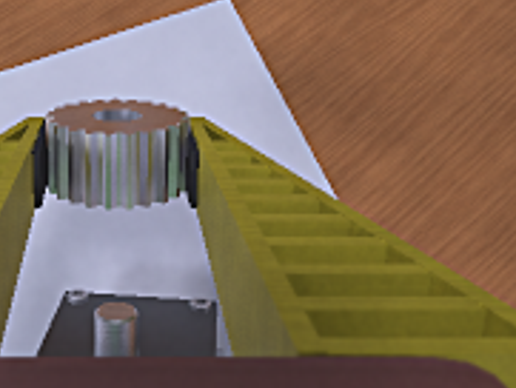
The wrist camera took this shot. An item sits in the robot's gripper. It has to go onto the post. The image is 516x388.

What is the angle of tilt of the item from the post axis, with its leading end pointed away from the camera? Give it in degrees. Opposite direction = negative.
2
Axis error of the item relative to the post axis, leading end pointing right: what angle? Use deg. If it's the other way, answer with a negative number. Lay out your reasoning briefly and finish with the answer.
Leading end at (117, 183)
10 mm back along its center line: (117, 145)
If it were straight, that would be at (117, 145)
The difference has a component of 0.0 px right
At about 4.02 px/mm, that's 0.0 / 4.02 = 0.0 mm
Its rear end leans asin(0.0 / 10) = 0° that way
Final answer: 0
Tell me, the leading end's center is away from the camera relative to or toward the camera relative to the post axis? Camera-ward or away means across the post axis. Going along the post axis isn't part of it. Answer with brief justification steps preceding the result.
Leading end at (117, 183), post at (116, 310)
Gap along the axis ≈ 33.2 mm
Pushed straight on, it lands at (117, 303)
Its miss has a component of 7.6 px away from the camera
Scale that way ≈ 1.82 px/mm
Offset = 7.6 / 1.82 = 4.2 mm
Final answer: Away
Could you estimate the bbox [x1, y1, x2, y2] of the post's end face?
[97, 301, 135, 320]
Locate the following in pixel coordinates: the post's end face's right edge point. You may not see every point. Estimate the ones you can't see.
(135, 310)
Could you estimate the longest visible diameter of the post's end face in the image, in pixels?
38 px
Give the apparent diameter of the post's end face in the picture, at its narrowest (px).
18 px
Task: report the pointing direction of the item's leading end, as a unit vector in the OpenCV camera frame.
[0.00, 0.96, 0.29]
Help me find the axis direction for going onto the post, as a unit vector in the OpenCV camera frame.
[0.00, 0.96, 0.26]
